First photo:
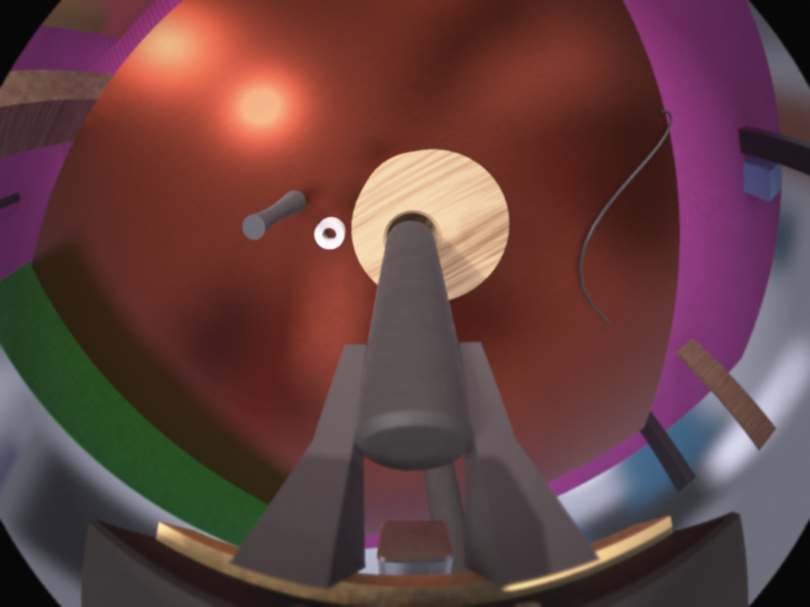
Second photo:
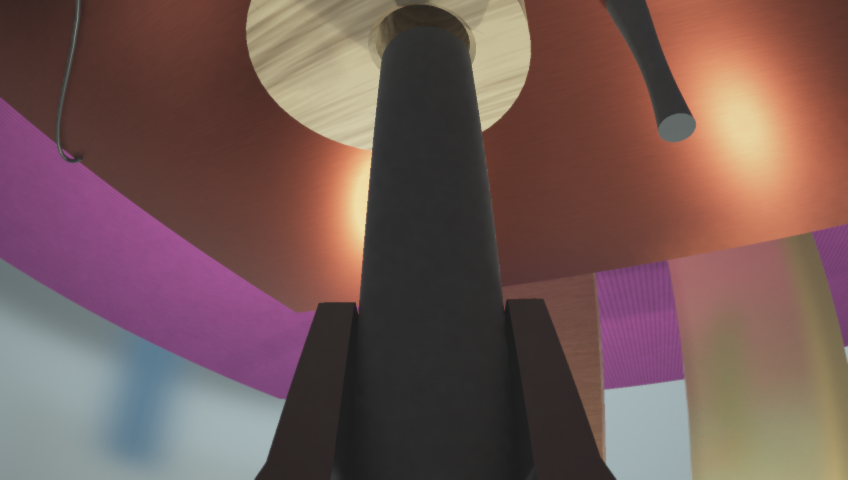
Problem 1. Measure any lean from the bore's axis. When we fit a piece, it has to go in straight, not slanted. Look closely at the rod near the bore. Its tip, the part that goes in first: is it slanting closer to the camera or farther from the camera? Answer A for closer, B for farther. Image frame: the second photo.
B

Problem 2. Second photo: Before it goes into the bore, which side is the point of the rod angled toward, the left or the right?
It's angled toward the left.

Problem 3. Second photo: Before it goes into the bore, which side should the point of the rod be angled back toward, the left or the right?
It should be angled back toward the right.

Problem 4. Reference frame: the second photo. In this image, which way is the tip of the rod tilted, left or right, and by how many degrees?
Left, 5 degrees

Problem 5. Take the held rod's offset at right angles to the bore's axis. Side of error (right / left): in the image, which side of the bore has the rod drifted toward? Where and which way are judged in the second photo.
Right

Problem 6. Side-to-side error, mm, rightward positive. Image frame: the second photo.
1.9 mm
